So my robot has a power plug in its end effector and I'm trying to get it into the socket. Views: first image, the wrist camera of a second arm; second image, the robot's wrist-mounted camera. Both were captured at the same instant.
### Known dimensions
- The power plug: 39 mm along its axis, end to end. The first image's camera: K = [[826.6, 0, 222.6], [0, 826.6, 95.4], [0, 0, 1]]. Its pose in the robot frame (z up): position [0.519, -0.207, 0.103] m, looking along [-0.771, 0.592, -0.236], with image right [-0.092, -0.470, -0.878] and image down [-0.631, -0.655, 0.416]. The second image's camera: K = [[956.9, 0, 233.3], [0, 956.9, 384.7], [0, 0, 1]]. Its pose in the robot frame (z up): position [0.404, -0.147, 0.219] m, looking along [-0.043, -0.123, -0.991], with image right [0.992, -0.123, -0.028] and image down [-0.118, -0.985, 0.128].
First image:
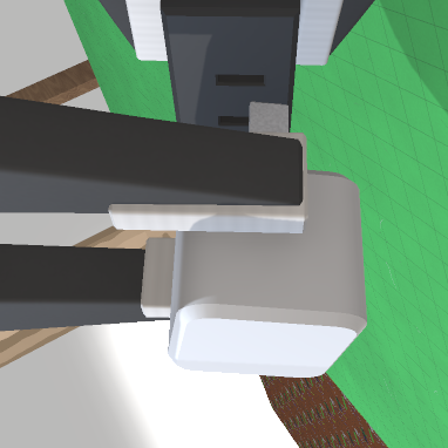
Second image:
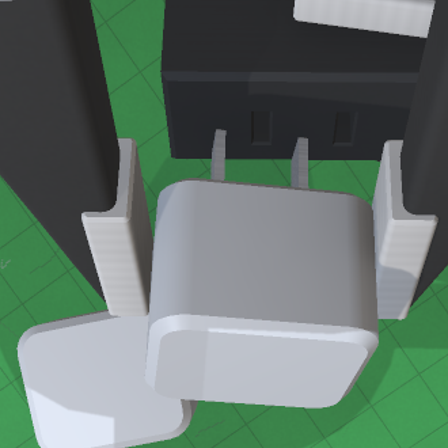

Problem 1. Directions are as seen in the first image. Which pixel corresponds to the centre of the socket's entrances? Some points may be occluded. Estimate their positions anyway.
(241, 101)

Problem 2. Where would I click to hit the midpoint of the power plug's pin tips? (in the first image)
(262, 123)

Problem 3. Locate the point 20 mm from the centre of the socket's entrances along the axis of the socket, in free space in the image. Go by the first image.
(238, 212)

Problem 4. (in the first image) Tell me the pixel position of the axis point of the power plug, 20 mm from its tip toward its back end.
(261, 231)

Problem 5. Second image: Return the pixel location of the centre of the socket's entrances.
(303, 129)

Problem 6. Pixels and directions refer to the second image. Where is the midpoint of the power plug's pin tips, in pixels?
(259, 144)

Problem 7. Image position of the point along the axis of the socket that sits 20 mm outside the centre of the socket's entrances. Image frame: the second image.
(304, 242)

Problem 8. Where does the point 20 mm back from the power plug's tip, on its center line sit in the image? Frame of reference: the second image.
(257, 255)

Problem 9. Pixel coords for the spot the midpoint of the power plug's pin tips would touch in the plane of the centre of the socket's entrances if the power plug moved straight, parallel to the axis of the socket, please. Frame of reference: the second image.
(259, 143)

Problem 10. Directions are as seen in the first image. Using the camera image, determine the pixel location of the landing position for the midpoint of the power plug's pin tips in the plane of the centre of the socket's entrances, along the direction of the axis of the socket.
(262, 122)

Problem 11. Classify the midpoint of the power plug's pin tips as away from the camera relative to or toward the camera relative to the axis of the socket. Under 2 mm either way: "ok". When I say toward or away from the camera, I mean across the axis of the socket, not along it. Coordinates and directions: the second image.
Away

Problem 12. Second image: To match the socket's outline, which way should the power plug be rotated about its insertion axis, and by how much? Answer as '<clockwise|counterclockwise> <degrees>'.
counterclockwise 8

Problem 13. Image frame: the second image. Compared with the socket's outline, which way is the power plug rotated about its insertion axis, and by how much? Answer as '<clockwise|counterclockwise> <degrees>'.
clockwise 8

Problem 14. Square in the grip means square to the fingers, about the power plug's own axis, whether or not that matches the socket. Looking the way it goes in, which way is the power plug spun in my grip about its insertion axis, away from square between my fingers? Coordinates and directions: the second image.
Clockwise

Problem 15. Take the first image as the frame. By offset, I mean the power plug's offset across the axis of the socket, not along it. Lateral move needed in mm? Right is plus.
-4 mm

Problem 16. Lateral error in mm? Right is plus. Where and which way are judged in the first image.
4 mm
